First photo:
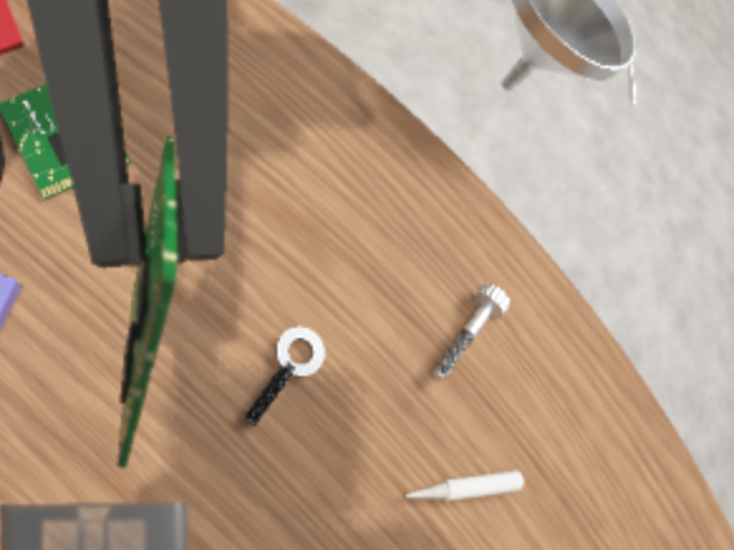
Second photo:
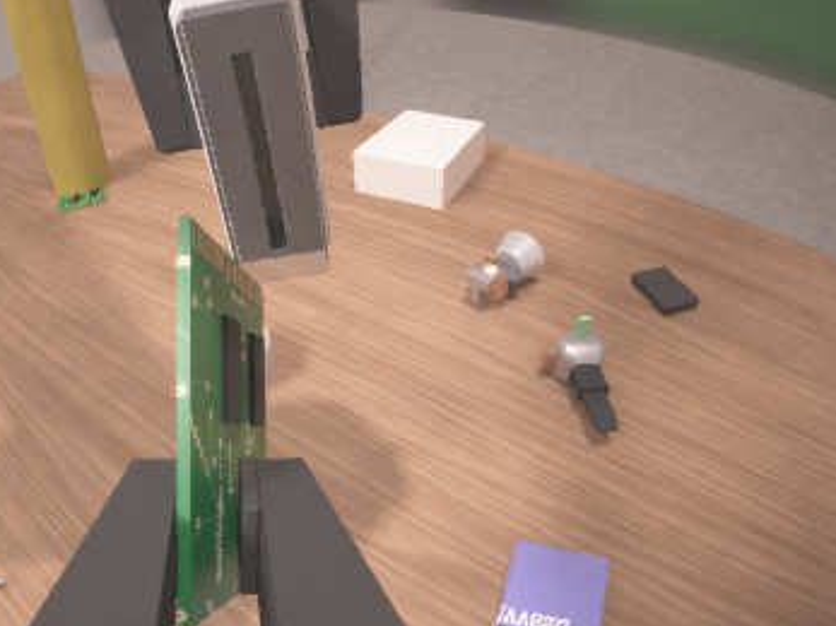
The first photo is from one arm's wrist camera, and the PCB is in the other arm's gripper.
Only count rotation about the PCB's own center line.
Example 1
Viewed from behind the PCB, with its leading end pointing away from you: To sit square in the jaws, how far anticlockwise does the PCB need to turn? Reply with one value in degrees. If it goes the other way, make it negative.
-18
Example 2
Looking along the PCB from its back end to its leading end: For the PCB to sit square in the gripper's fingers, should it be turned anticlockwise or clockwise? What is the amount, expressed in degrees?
18° clockwise
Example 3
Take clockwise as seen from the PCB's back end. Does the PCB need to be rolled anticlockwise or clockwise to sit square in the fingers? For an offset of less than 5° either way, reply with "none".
Clockwise
